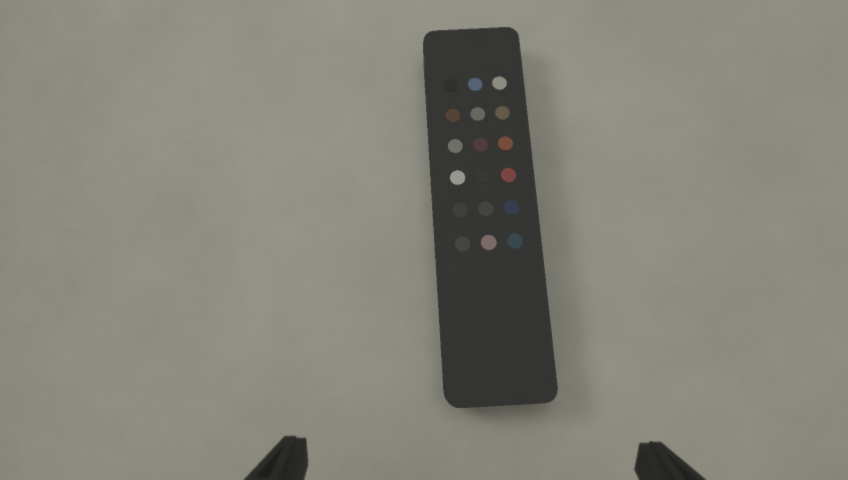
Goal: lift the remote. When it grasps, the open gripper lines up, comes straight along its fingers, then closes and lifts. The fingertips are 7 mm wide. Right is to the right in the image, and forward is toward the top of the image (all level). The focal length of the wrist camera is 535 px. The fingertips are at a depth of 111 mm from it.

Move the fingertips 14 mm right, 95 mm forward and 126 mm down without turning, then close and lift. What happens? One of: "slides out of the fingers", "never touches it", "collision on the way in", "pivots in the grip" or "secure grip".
secure grip

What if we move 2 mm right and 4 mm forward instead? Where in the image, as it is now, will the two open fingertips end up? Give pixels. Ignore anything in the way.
[316, 427] and [641, 432]

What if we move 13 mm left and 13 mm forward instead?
[252, 384] and [571, 389]

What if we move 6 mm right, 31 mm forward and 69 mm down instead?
[373, 324] and [569, 327]
